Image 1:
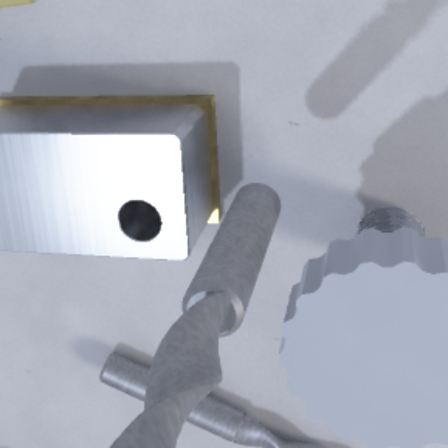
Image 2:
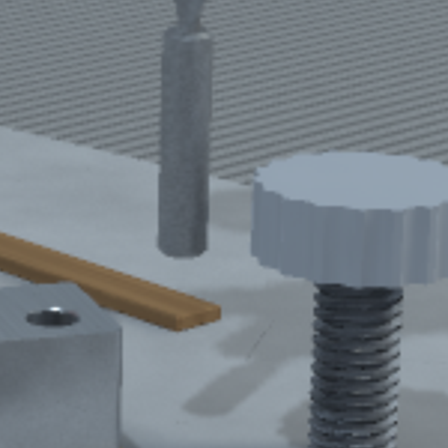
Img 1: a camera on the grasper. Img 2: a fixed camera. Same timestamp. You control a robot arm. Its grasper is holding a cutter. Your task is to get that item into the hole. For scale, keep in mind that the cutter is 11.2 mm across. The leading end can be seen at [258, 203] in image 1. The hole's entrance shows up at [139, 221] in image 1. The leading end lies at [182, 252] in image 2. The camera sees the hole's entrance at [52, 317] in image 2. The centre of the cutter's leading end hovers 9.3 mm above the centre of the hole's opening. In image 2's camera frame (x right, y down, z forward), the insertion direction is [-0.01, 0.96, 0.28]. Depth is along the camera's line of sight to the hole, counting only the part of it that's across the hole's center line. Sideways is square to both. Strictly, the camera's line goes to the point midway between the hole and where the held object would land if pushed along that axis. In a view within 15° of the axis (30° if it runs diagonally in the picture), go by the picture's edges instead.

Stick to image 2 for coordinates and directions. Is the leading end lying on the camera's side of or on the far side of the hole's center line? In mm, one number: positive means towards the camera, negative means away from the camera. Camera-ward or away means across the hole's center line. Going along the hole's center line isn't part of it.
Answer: -20.6

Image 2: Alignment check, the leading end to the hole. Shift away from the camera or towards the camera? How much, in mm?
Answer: towards, 20.6 mm

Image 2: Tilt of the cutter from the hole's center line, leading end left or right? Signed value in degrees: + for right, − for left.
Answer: 0

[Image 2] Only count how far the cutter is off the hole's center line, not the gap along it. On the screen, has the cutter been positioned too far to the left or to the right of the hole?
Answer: It has been positioned too far to the right.
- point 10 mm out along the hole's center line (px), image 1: [127, 236]
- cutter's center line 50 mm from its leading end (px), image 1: [212, 310]
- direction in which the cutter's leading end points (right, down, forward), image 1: [0.26, -0.39, 0.88]
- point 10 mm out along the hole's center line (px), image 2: [52, 273]
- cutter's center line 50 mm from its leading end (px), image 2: [188, 33]
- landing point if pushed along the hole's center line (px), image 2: [181, 292]
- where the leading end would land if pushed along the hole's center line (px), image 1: [264, 189]

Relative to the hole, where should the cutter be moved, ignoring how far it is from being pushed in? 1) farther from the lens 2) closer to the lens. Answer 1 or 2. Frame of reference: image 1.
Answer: 1

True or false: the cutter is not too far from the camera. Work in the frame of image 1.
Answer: True
